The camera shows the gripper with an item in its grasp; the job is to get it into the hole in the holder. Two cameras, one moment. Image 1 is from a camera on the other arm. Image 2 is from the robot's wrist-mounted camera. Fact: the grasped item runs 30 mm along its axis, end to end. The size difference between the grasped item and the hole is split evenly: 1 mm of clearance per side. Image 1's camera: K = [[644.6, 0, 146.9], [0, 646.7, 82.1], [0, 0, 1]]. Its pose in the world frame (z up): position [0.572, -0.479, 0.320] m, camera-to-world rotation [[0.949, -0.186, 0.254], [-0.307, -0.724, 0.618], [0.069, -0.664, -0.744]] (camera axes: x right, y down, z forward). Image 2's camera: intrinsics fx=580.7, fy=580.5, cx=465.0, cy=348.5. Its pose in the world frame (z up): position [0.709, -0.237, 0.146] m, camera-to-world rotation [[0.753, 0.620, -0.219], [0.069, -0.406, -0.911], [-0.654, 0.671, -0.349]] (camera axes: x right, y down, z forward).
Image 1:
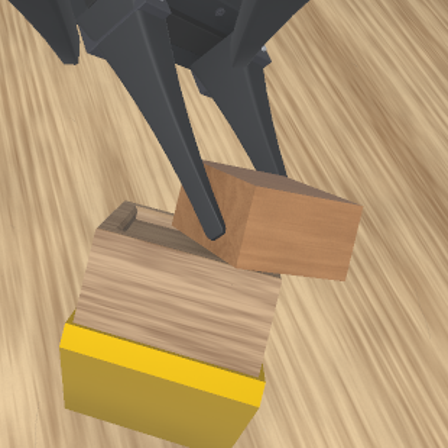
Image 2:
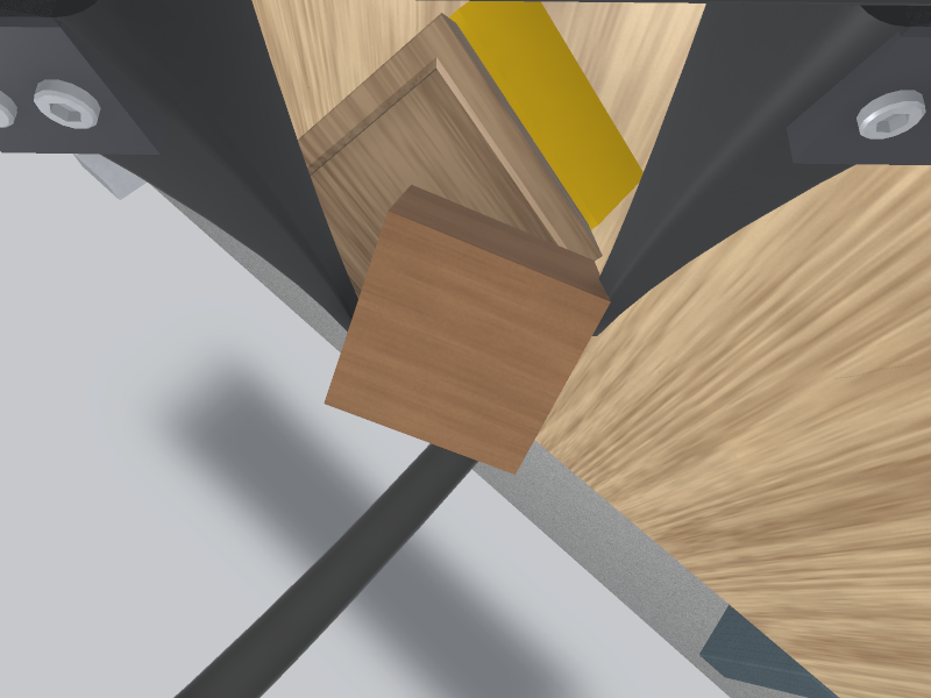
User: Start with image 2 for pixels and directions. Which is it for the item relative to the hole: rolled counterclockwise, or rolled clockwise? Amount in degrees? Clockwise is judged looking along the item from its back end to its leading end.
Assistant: Counterclockwise, 32°

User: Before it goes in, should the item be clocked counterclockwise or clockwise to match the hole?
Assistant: clockwise

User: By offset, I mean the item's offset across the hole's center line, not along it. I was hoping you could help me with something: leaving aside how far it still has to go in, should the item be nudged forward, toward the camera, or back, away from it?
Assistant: forward

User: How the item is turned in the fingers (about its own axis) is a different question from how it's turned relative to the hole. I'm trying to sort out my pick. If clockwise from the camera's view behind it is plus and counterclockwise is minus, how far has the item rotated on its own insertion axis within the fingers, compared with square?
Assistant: 21°

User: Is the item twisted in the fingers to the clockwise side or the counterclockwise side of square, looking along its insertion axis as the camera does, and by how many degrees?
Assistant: the clockwise side, 21 degrees

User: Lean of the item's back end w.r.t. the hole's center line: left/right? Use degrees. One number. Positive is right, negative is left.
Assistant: 0
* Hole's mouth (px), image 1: (192, 234)
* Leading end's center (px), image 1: (254, 252)
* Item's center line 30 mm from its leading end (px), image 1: (271, 180)
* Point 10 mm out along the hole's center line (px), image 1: (197, 210)
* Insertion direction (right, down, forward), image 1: [-0.24, 0.97, -0.01]
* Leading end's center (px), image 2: (467, 307)
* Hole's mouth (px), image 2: (418, 226)
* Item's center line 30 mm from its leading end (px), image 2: (458, 356)
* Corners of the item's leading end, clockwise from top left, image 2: (411, 184), (594, 260), (515, 412), (354, 350)
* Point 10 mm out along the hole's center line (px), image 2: (411, 235)
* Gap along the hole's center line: 0 mm
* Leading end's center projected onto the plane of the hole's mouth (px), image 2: (467, 307)
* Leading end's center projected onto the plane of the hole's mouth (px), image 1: (254, 252)

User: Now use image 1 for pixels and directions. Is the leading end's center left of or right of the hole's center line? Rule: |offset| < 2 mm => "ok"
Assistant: Right

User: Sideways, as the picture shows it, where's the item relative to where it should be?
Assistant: Too far right
